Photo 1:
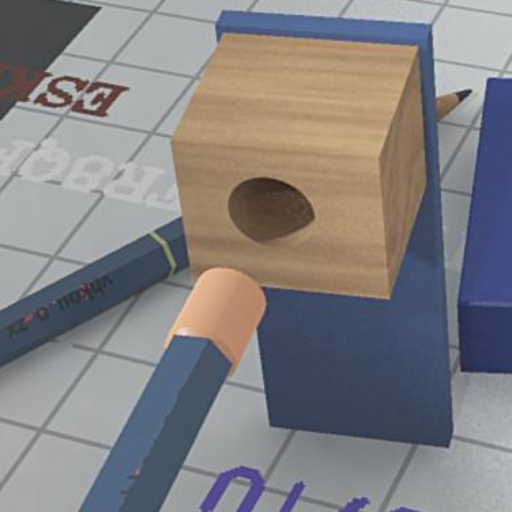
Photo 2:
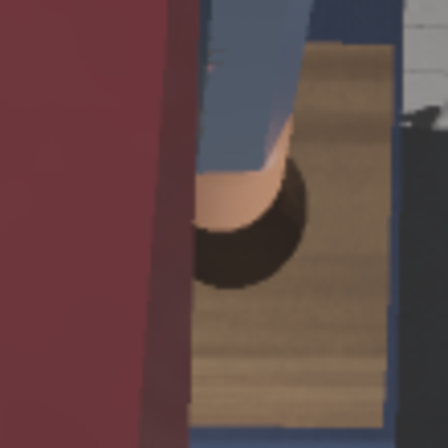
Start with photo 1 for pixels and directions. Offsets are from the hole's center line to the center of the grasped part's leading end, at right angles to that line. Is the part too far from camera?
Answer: No

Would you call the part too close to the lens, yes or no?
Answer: Yes

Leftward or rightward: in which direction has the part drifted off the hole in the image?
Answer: Leftward

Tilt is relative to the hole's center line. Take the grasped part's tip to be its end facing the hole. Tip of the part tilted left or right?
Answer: Right

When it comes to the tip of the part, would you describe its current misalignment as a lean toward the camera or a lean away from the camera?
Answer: Toward
